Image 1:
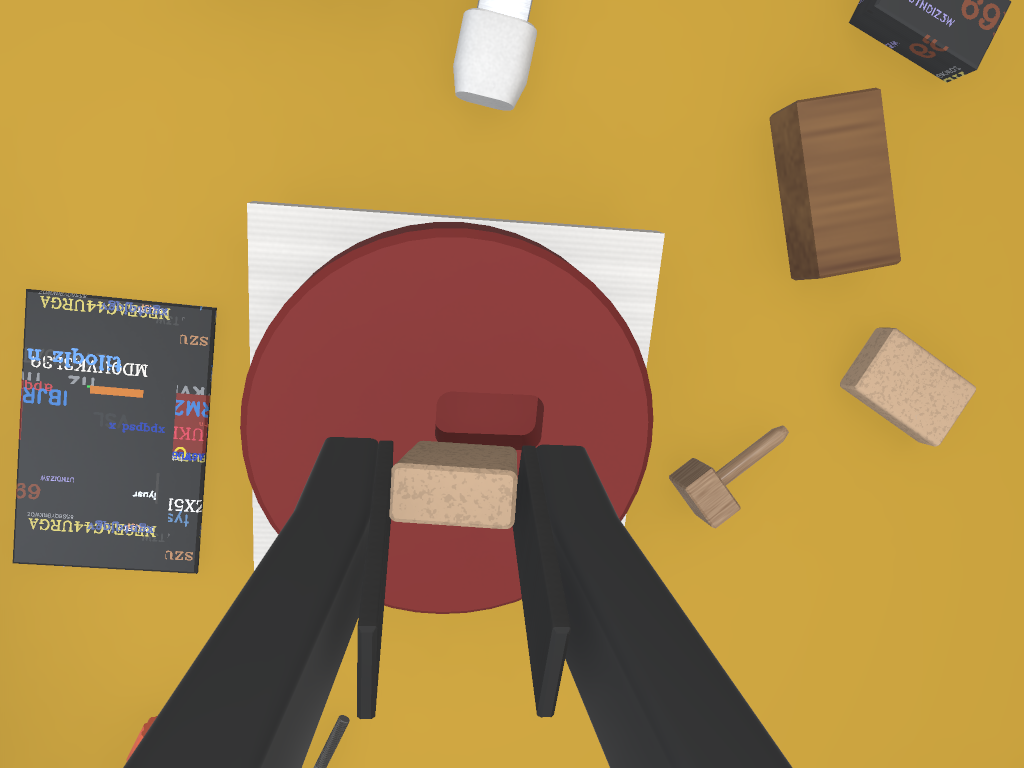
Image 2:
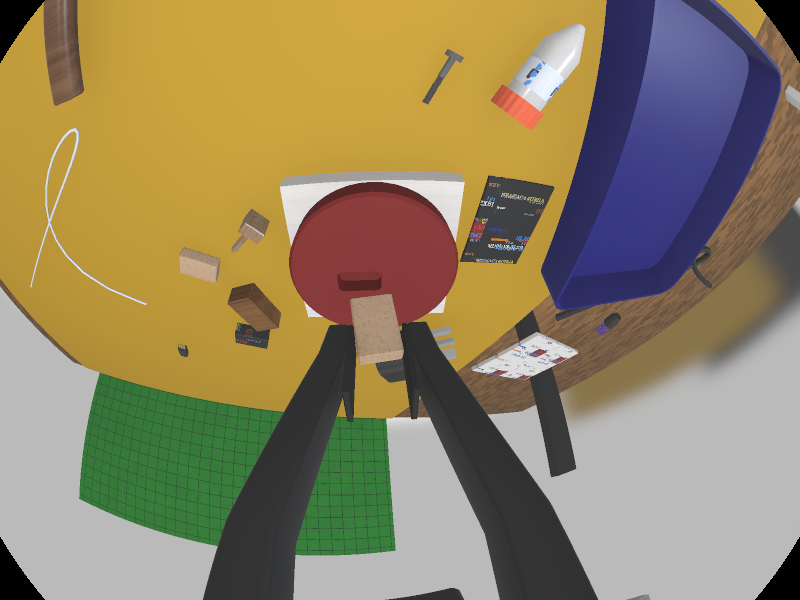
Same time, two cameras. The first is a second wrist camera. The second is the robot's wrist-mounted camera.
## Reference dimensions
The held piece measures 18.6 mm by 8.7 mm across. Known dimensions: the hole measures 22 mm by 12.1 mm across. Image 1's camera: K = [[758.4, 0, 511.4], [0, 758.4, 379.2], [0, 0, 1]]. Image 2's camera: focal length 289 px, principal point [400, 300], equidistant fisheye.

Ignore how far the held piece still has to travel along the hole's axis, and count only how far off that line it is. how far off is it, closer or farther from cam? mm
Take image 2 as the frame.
closer, 3.1 mm
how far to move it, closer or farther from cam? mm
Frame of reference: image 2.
farther, 3.1 mm
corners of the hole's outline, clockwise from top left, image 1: [437, 390], [545, 395], [539, 450], [434, 447]
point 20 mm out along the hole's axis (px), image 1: [498, 459]
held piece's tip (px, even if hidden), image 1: [465, 466]
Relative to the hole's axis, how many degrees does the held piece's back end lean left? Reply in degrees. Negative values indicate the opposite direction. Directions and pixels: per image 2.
-8.1
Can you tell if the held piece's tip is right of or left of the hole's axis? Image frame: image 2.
right
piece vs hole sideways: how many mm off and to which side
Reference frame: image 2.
5.5 mm, right
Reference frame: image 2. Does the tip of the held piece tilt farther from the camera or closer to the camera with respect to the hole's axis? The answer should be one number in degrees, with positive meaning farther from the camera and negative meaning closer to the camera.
-14.0
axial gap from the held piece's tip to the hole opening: 17.3 mm
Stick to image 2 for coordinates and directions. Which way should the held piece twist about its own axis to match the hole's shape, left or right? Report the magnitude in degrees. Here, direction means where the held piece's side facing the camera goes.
0.0°
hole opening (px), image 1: [489, 421]
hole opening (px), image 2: [359, 281]
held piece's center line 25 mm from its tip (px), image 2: [379, 351]
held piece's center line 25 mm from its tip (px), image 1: [454, 492]
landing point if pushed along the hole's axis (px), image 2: [370, 276]
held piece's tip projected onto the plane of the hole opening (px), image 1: [461, 433]
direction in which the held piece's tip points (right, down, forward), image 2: [-0.20, -0.83, 0.53]
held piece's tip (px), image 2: [370, 300]
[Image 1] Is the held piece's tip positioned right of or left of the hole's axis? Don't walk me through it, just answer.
left
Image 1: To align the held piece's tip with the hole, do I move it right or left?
right
